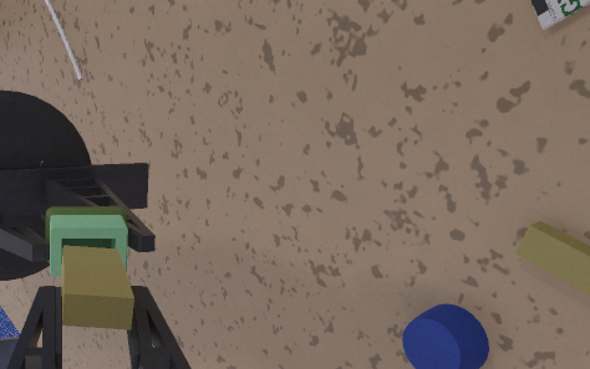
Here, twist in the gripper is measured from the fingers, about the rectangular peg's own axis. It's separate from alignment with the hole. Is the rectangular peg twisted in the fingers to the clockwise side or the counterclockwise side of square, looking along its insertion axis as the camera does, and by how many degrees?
the clockwise side, 4 degrees

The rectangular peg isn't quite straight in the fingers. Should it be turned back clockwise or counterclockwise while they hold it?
It should be turned back counterclockwise, 4 degrees.

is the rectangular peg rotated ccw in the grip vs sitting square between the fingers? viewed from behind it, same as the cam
no

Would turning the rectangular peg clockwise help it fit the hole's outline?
No.

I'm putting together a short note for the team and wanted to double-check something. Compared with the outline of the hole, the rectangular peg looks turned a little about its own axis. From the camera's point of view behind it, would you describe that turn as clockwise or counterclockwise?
Clockwise
